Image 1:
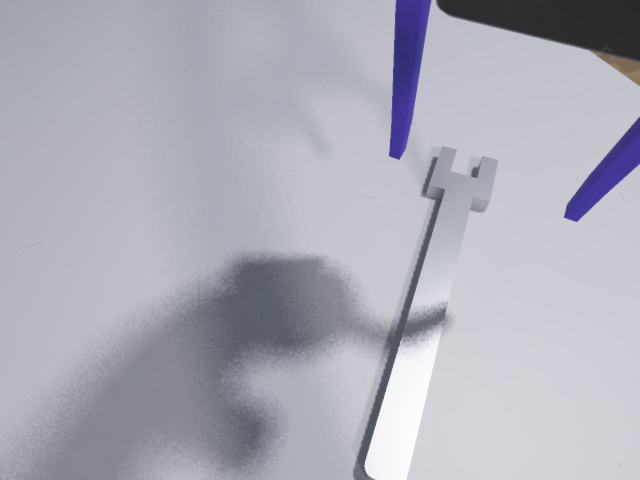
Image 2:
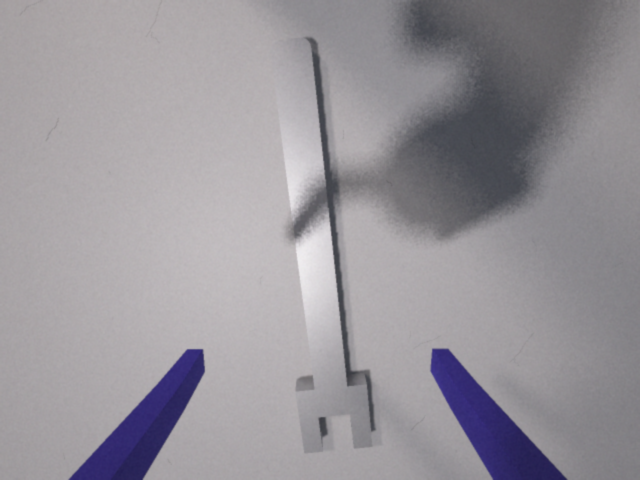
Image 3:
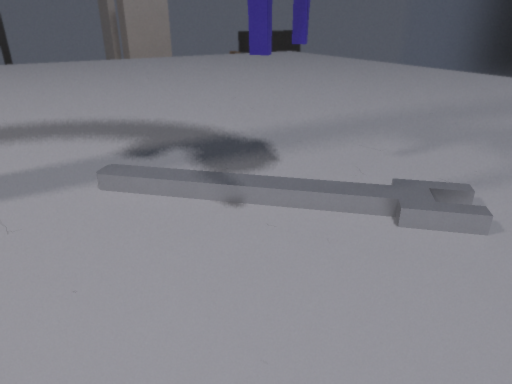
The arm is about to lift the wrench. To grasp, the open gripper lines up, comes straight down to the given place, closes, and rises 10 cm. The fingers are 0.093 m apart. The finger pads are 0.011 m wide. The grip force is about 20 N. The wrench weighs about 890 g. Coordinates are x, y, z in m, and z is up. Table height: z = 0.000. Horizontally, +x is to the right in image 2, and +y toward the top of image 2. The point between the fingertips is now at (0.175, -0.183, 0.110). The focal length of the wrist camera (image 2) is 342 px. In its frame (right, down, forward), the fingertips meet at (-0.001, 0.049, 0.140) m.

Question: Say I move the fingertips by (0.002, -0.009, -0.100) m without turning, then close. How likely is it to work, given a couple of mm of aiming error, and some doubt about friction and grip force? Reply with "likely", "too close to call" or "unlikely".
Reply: too close to call
